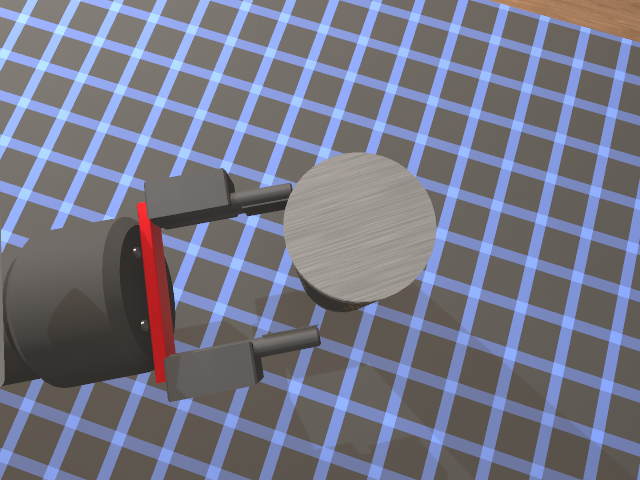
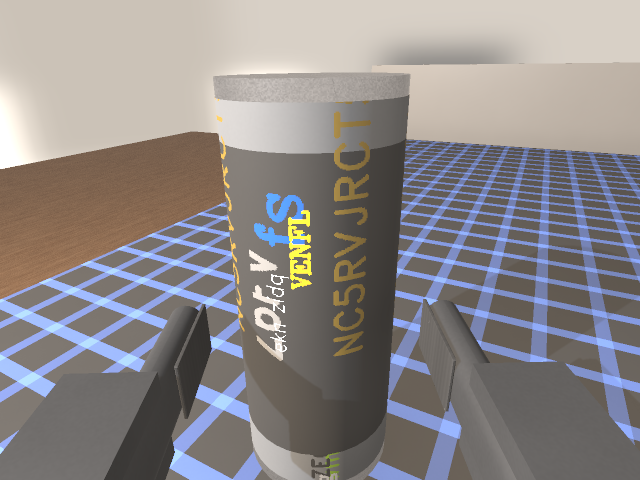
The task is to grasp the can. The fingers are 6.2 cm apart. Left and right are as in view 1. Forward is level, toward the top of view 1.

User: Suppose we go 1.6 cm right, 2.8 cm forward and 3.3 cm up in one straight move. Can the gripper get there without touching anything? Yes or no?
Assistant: No
